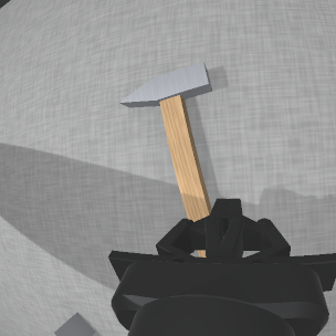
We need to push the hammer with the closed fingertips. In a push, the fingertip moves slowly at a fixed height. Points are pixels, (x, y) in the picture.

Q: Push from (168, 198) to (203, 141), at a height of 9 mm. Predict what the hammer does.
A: It slides, and turns counterclockwise by about 35° (seen from above).
